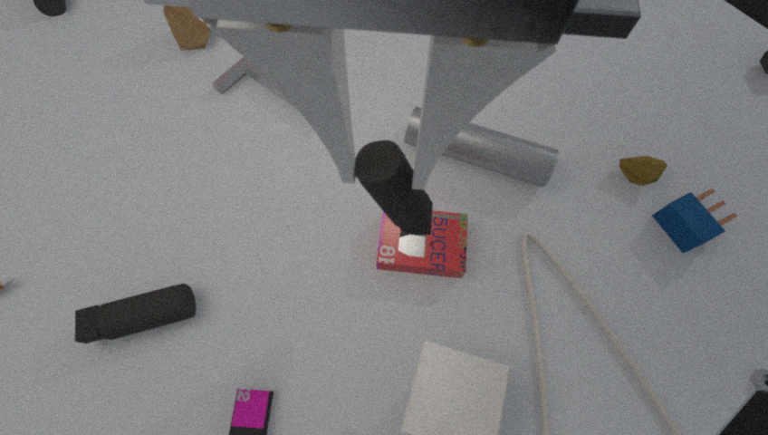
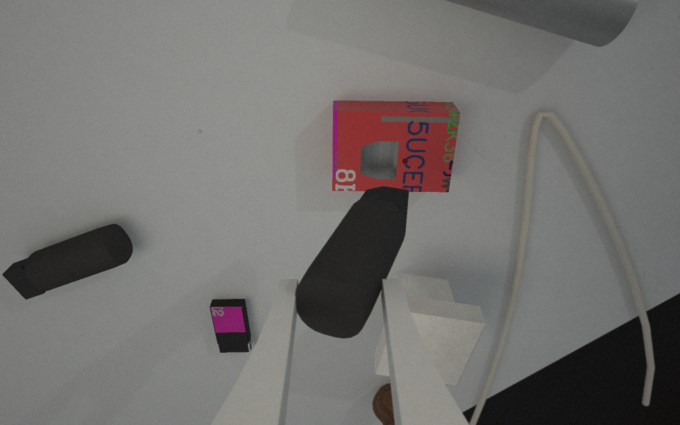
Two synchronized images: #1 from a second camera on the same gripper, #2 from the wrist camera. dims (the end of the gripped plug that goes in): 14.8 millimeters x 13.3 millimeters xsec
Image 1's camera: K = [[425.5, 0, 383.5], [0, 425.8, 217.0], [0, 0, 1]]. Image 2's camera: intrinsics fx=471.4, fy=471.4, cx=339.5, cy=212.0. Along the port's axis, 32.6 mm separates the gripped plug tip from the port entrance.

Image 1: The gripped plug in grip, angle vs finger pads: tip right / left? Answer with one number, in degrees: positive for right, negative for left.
+20

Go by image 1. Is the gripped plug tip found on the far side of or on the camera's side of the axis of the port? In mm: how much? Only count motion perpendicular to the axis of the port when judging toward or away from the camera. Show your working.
Image 1: tip at [417, 219], port at [412, 241]
Image 2: tip at [386, 207], port at [379, 160]
Let g be the gap along the axis, d the offset away from image 1's camera, and s the offset to the right in image 1
s ≈ 0.2 mm
In image 1 it looks 9.9 mm out along the axis: 0.34 g + 0.94 d = 9.9
In image 2 it looks 14.7 mm out along the axis: 0.41 g - 0.87 d + 0.27 s = 14.7
Solving: g = 32.9 mm, d = -1.4 mm
So: 1.4 mm to the camera's side

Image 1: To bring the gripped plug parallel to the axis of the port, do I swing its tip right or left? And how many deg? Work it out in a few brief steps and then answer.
Tip at [417, 219]
30 mm back along its center line: [395, 187]
If it were straight, that would be at [423, 188]
The difference has a component of 27.3 px left
At about 2.66 px/mm, that's 27.3 / 2.66 = 10.3 mm
Its rear end leans asin(10.3 / 30) = 20° that way, so its tip points right
So: 20° left
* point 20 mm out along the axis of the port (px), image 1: [415, 227]
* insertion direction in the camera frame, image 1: [0.00, 0.39, 0.92]
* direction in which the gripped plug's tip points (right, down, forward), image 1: [0.34, 0.40, 0.85]
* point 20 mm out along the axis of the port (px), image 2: [383, 185]
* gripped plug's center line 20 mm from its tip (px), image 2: [367, 240]
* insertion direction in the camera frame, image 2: [0.00, -0.50, 0.86]
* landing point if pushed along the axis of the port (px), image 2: [379, 164]
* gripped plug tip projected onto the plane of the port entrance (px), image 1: [412, 244]
